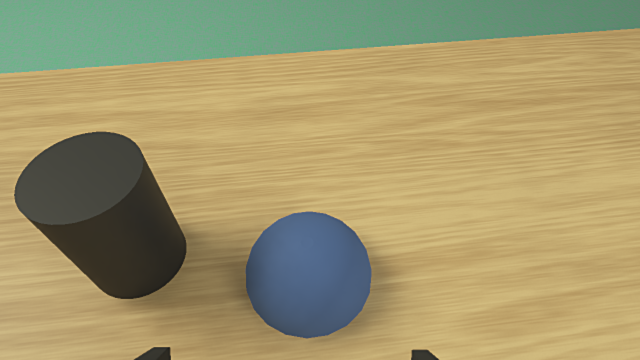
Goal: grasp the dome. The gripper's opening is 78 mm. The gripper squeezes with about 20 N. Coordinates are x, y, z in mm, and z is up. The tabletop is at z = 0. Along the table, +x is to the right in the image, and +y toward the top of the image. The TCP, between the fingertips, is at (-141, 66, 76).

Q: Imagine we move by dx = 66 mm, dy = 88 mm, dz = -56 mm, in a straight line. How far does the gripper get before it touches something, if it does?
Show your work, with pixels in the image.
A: Path of the gripper's tip: (290, 355) to (418, 222)
Height above the table: 76 mm to 19 mm
After 86 mm, a finger hits the dome at (307, 251).
Answer: About 86 mm

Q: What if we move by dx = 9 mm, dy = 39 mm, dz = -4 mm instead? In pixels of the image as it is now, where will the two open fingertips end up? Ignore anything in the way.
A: (219, 253) and (417, 255)

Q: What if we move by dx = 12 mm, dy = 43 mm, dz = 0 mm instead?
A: (227, 237) and (425, 239)

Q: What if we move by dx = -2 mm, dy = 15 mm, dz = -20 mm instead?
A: (188, 328) and (390, 330)

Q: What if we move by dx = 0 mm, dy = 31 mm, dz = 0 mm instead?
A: (190, 266) and (399, 268)

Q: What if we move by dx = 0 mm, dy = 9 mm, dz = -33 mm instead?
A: (199, 353) and (393, 355)

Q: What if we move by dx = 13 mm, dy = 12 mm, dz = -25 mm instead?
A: (230, 339) and (429, 341)

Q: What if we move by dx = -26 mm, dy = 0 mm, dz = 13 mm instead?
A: (72, 341) and (332, 344)
